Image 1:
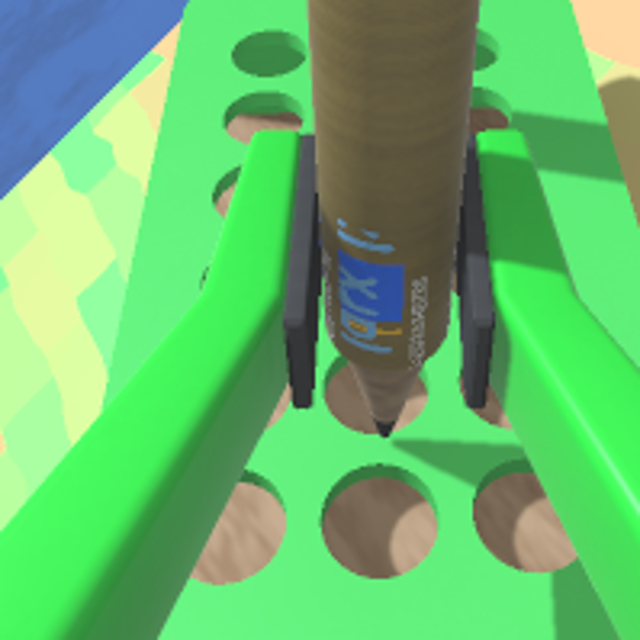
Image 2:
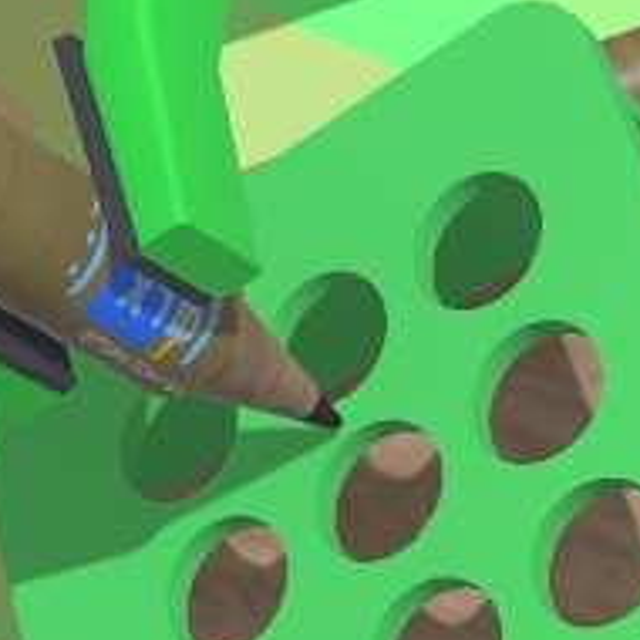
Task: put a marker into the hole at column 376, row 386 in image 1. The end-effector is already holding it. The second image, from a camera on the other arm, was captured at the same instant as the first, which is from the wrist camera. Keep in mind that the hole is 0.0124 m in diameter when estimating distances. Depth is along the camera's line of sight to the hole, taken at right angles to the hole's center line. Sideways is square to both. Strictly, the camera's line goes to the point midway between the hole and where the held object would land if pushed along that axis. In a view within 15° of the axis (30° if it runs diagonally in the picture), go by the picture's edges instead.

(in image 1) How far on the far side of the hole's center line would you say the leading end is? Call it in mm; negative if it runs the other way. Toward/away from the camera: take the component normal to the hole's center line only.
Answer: -6.9
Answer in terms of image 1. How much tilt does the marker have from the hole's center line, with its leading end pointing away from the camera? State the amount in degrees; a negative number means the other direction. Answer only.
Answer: 1
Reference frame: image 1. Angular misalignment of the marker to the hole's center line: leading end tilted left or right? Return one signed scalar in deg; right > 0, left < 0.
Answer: -1
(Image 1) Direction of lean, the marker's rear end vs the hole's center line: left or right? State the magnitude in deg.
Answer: 1 degree right
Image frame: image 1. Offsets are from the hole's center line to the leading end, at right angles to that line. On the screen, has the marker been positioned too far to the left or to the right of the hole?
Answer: It has been positioned too far to the right.
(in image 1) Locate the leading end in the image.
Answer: (385, 433)
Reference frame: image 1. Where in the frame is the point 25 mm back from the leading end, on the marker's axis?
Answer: (387, 295)
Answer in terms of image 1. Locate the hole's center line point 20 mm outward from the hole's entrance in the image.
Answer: (373, 276)
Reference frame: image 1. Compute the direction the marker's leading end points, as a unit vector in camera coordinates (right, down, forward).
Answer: [-0.01, 0.72, 0.69]
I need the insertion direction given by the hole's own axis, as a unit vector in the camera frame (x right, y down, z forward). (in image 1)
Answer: [0.00, 0.74, 0.68]
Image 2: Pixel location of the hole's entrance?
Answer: (378, 490)
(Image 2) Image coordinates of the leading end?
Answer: (337, 422)
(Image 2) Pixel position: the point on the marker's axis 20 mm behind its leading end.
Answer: (194, 333)
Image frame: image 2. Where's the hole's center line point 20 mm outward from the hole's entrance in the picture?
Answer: (241, 406)
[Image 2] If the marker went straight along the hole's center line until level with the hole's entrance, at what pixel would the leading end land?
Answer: (346, 428)
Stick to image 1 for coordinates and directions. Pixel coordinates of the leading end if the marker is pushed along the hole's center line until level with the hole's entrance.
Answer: (385, 440)
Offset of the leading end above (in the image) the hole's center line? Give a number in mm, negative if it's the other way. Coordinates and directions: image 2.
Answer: 2.9
